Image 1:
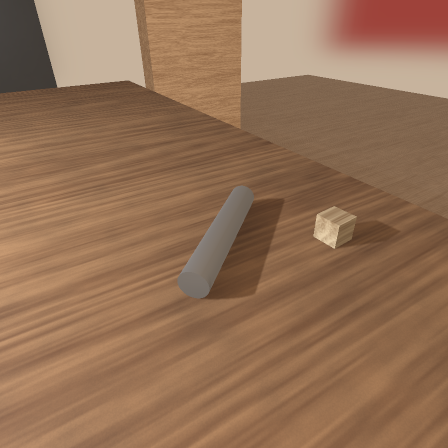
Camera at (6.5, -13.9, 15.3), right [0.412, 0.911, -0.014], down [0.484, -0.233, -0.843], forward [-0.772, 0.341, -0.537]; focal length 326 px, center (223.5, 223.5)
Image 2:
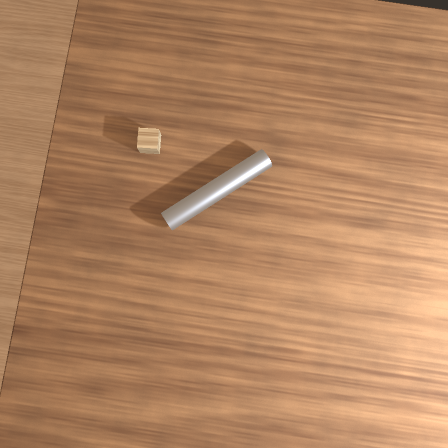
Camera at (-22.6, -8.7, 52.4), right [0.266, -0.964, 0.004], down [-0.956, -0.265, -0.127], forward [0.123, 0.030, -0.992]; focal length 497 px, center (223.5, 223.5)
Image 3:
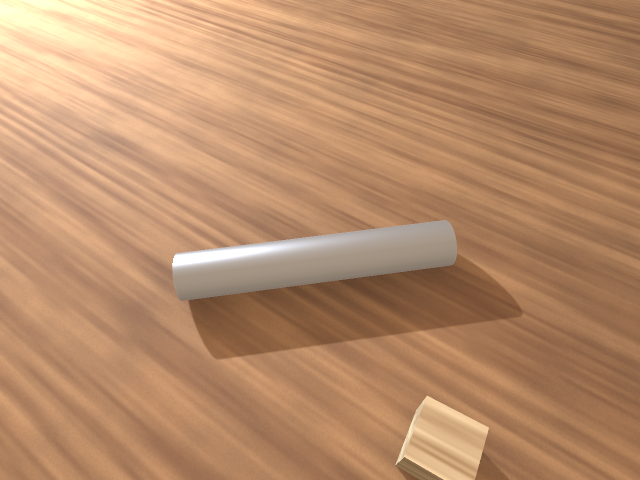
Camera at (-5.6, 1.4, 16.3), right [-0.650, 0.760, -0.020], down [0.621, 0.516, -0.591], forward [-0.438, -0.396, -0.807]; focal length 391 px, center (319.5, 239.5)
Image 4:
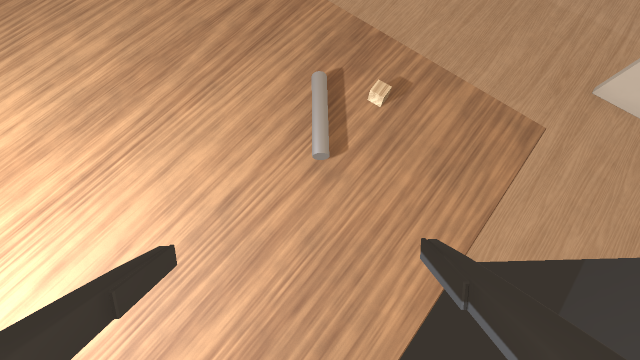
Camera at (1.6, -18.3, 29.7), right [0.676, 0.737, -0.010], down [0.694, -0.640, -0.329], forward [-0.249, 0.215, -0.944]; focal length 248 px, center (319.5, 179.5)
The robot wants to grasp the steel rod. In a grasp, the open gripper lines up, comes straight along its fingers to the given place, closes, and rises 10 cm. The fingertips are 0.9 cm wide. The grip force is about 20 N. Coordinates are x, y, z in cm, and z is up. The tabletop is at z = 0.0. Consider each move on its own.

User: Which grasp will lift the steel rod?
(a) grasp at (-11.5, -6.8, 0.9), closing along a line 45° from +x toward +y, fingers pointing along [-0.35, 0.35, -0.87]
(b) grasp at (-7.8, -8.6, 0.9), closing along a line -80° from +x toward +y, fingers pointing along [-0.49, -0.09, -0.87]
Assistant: (a)

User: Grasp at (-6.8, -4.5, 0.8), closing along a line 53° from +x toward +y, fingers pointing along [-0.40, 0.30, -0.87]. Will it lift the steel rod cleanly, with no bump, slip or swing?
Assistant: No.

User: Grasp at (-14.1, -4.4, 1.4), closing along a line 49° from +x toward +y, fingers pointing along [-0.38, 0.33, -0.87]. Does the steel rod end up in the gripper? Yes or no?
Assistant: Yes

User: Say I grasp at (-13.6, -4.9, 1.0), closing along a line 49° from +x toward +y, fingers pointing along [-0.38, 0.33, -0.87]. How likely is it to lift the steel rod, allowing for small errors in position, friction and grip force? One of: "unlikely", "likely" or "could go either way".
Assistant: likely

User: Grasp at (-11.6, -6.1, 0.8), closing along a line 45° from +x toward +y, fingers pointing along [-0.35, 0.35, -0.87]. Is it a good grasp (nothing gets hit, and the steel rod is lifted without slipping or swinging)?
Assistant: Yes
